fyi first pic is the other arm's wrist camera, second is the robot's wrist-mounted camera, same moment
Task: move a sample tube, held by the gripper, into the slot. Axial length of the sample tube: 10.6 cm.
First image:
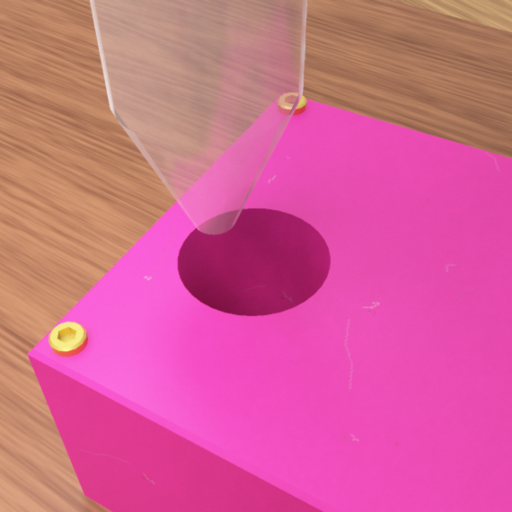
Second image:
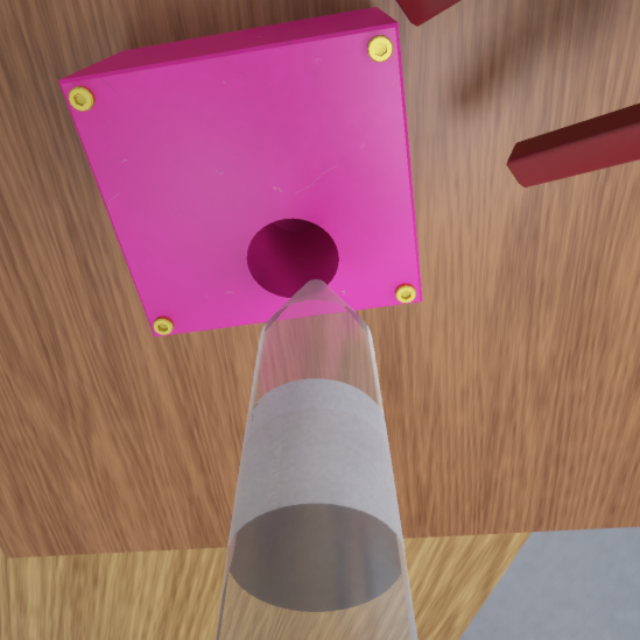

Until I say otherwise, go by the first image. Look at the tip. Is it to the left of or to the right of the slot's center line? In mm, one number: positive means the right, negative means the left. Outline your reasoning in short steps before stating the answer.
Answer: Tip at (214, 220), slot at (253, 258)
Gap along the axis ≈ 13.4 mm
Pushed straight in, it lands at (218, 274)
Its miss has a component of 35.2 px to the left
Scale that way ≈ 5.28 px/mm
Offset = 35.2 / 5.28 = 6.7 mm
So: -6.7
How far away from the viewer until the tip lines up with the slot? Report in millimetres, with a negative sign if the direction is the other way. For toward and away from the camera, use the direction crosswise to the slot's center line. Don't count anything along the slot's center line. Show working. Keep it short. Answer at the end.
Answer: The first image: tip at (214, 220), slot at (253, 258)
The second image: tip at (315, 289), slot at (292, 259)
Let g be the gap along the axis, d the offset away from the first image's camera, and s the offset to the right in the first image
s ≈ -6.7 mm
In the first image it looks 6.8 mm out along the axis: 0.72 g + 0.7 d + 0.02 s = 6.8
In the second image it looks 7.5 mm across the axis (right is positive): -0.68 d - 0.74 s = 7.5
Solving: g = 13.3 mm, d = -3.7 mm
So: 3.7
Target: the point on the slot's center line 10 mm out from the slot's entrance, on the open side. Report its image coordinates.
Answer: (252, 218)
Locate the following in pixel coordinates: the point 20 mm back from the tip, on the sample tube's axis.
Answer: (207, 121)
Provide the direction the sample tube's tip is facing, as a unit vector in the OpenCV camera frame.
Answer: [0.07, 0.63, 0.77]
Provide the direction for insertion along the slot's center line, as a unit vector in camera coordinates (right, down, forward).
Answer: [0.07, 0.63, 0.77]
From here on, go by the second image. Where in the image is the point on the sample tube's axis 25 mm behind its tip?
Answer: (315, 344)
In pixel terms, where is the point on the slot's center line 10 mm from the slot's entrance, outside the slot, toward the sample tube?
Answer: (291, 276)
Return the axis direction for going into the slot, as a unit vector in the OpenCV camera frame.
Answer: [0.00, -0.44, 0.90]
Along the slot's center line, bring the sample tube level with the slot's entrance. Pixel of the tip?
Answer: (315, 266)
